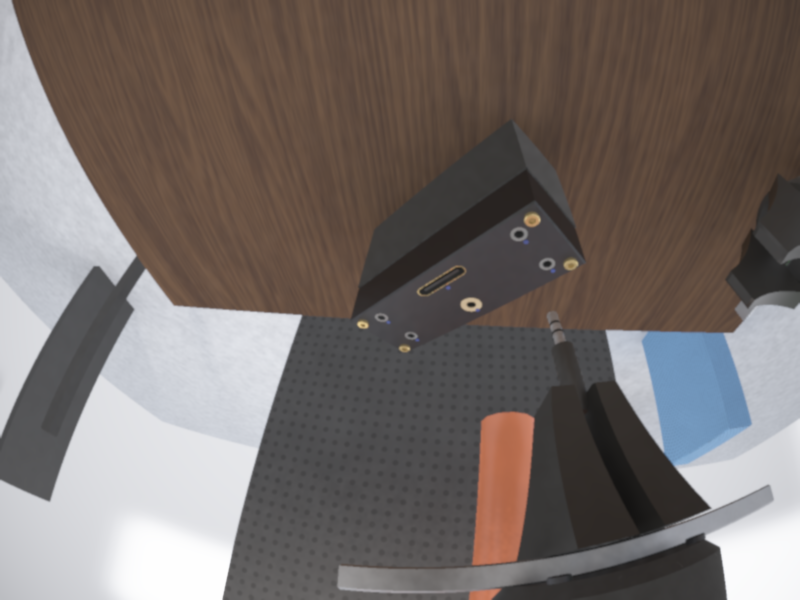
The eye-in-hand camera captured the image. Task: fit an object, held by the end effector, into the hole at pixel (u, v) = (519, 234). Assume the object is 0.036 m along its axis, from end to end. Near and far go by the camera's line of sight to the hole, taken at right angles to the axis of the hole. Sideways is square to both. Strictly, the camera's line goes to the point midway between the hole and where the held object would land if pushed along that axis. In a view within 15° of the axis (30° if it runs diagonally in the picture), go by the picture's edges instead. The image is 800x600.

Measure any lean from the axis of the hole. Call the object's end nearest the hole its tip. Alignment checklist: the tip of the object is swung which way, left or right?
left

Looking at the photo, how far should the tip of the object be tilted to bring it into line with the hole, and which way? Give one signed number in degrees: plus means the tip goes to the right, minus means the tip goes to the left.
7°

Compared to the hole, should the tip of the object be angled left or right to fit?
Right.

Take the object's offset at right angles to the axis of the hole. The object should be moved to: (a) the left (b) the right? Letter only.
a
